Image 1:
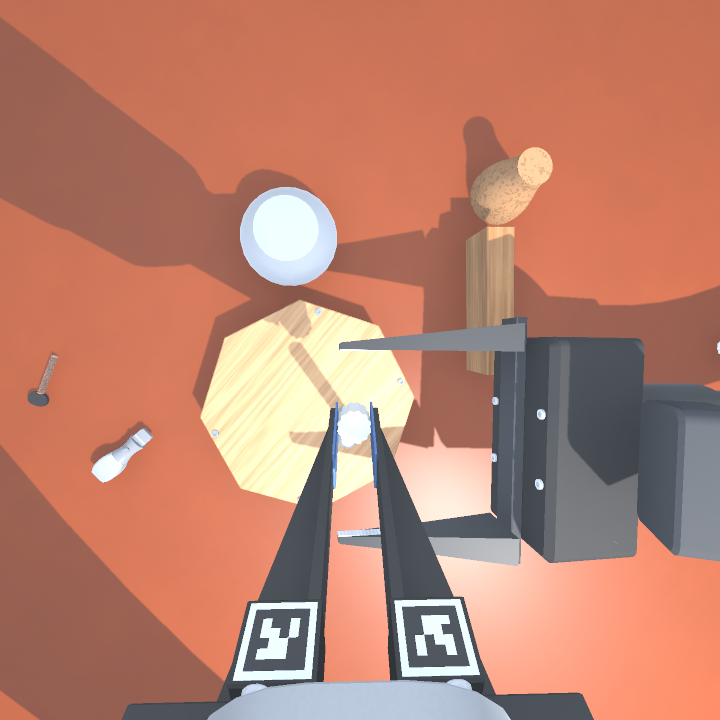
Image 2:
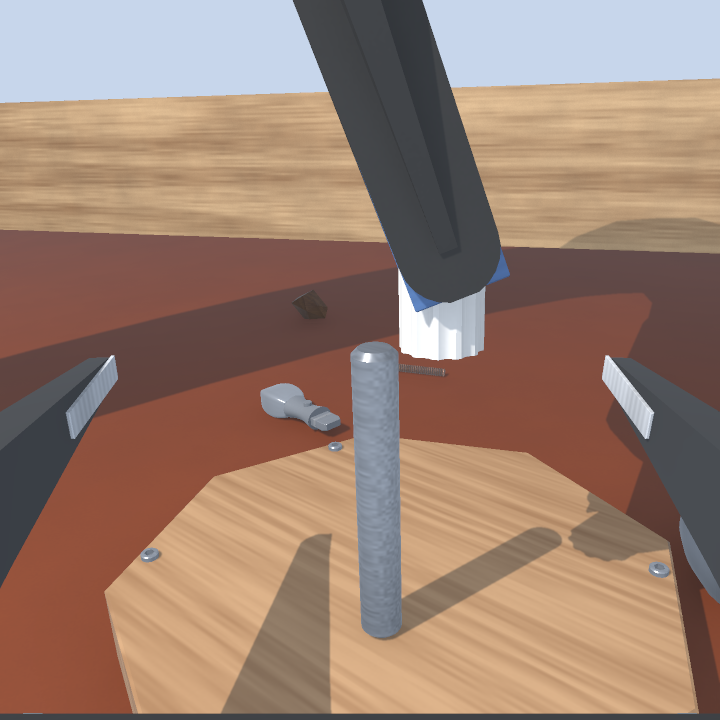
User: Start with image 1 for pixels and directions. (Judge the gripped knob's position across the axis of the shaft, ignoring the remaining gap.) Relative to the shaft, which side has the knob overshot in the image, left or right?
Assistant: Right
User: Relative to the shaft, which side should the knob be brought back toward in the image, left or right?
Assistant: Left
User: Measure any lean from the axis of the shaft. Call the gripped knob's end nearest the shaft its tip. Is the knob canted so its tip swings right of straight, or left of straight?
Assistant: Right
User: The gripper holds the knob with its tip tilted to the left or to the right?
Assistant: The tip is tilted to the right.
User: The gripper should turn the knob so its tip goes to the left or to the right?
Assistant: So the tip goes to the left.
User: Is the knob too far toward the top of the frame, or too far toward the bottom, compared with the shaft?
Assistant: Too far toward the top
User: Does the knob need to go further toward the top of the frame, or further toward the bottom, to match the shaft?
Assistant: Further toward the bottom
